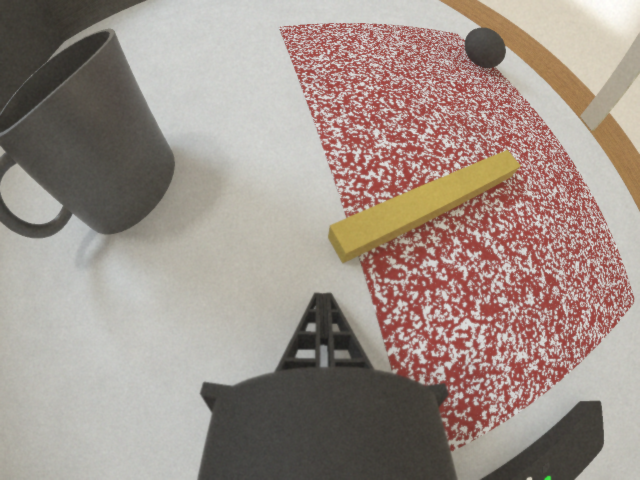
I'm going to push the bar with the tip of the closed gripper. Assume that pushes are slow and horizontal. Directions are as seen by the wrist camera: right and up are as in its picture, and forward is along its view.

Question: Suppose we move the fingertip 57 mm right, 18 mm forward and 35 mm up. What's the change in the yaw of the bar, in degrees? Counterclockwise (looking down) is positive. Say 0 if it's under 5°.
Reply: 0

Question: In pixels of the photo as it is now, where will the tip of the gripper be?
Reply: (416, 230)
